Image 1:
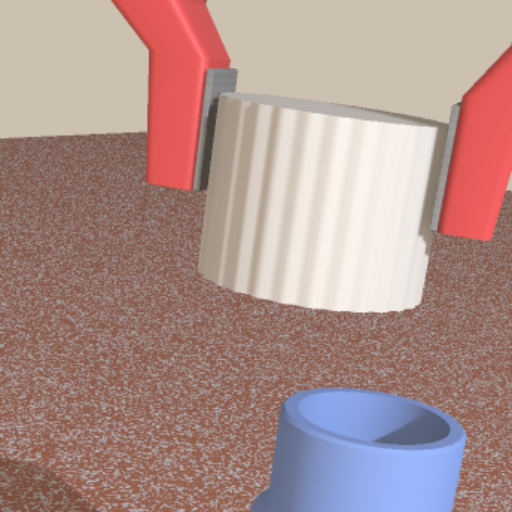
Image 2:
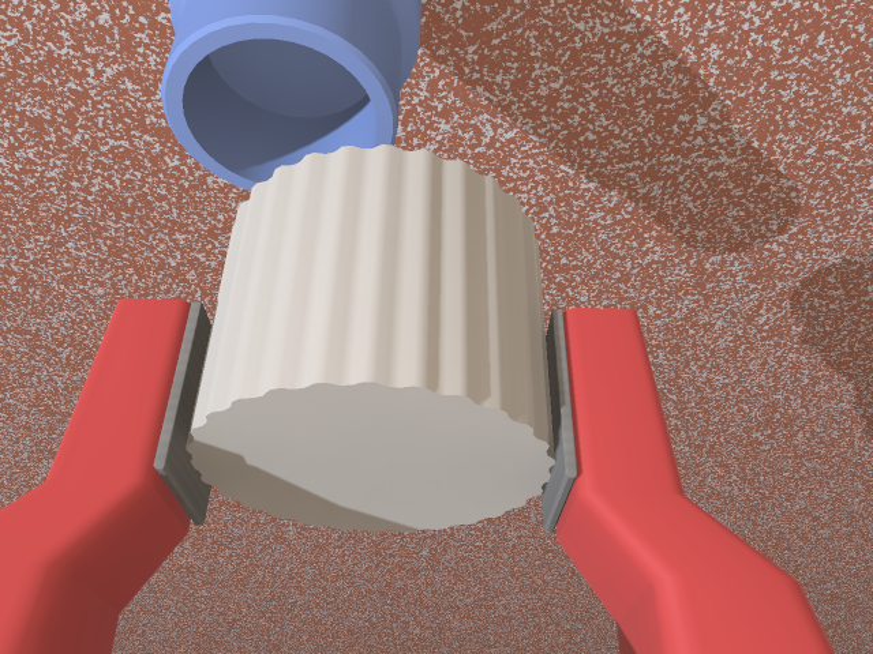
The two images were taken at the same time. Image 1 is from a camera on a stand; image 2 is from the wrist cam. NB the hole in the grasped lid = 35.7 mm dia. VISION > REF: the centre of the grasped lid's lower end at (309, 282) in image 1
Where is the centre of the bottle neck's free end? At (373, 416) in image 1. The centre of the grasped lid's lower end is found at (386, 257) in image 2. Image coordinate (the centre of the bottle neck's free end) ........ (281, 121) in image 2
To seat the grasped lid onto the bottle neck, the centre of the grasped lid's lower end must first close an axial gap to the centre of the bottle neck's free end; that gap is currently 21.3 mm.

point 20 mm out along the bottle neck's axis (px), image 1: (391, 310)
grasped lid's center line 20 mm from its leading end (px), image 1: (326, 173)
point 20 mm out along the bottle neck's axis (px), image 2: (263, 224)
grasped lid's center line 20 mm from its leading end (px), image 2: (378, 386)
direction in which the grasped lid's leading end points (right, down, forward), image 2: [0.02, -0.83, 0.56]
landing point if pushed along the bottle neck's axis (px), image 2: (392, 148)
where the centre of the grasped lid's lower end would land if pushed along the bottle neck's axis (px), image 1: (293, 392)
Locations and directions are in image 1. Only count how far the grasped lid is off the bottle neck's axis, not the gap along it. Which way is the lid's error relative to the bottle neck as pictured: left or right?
Left
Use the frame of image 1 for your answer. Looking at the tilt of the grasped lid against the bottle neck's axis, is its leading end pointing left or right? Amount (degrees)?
0°
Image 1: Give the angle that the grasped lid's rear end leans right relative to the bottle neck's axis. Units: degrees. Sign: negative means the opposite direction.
0
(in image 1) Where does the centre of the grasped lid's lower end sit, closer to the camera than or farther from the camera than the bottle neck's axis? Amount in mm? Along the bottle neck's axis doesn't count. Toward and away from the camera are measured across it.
7 mm farther
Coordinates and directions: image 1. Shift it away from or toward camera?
Toward
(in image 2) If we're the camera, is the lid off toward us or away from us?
away from us
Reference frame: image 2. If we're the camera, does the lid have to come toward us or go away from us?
toward us
